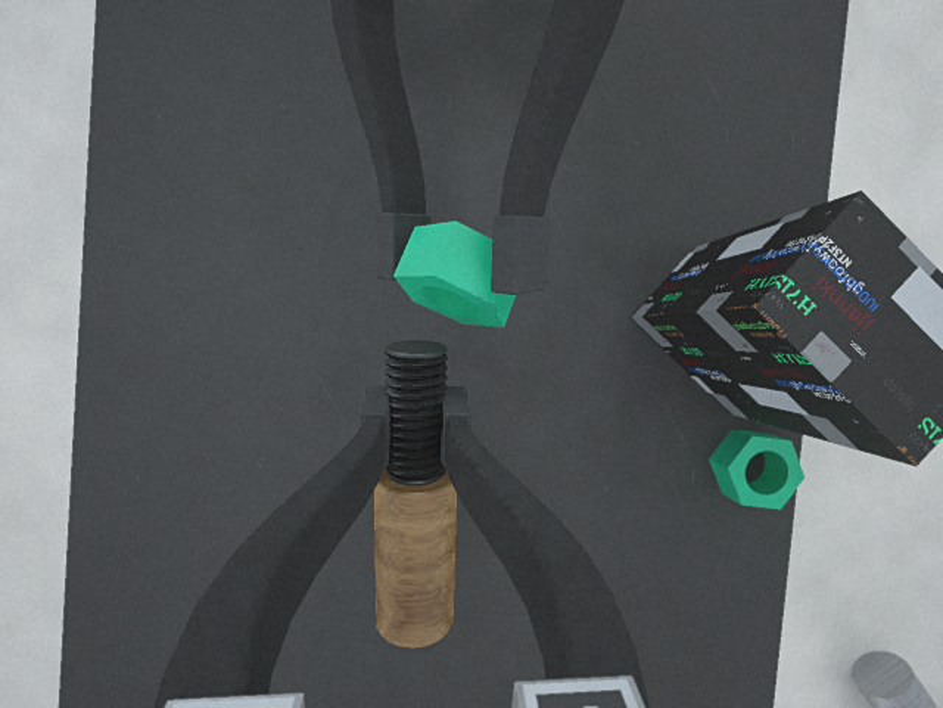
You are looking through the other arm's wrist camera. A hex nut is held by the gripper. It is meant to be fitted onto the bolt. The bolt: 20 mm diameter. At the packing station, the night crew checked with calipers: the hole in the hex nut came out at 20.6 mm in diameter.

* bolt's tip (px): (416, 346)
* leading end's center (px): (449, 302)
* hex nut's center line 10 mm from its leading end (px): (461, 273)
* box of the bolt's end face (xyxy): [387, 340, 445, 353]
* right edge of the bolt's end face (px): (445, 347)
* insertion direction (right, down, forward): [-0.03, 0.97, 0.25]
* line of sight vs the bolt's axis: 76.3°
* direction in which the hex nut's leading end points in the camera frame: [-0.35, 0.91, -0.22]
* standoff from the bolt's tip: 14.2 mm
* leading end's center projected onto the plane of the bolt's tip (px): (448, 348)

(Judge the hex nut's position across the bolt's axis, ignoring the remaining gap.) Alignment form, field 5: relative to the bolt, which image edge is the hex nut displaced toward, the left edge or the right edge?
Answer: Right edge

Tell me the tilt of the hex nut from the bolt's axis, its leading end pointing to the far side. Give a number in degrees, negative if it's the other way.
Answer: -26.2

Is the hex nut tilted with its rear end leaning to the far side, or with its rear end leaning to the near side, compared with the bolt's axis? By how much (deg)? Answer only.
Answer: 26.2° to the far side

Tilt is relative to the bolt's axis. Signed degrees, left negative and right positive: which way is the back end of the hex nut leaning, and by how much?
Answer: +20.7°
